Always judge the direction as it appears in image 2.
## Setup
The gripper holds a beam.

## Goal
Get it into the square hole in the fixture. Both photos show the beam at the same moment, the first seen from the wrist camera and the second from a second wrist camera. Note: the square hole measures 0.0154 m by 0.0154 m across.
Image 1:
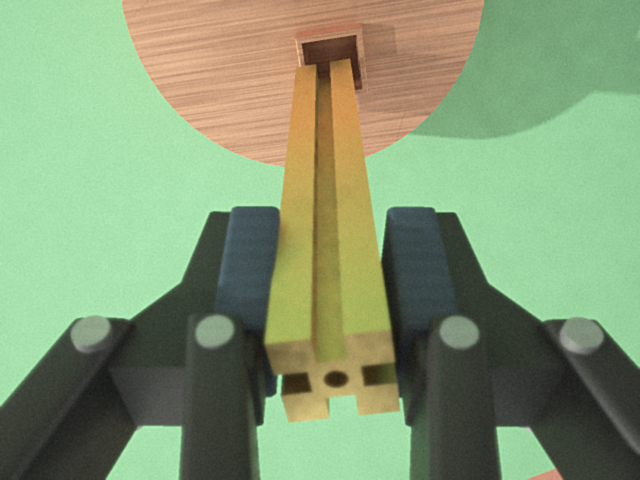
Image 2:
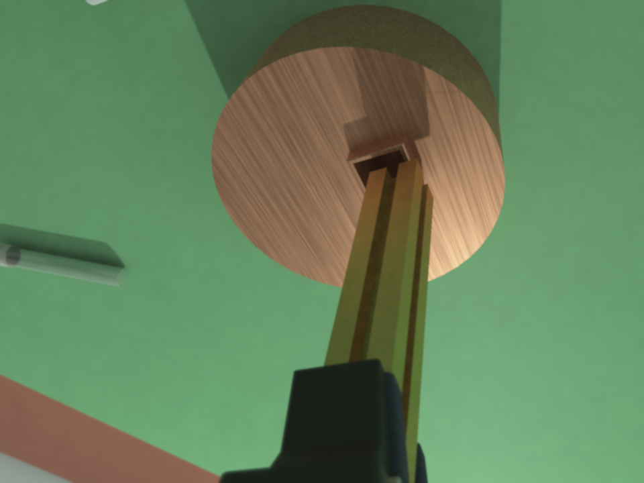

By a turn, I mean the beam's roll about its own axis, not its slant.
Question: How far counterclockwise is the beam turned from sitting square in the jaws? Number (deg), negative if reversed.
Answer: +9

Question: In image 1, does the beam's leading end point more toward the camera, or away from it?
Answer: away

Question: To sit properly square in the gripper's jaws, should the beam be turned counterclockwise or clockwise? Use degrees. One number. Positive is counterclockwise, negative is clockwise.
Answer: -9
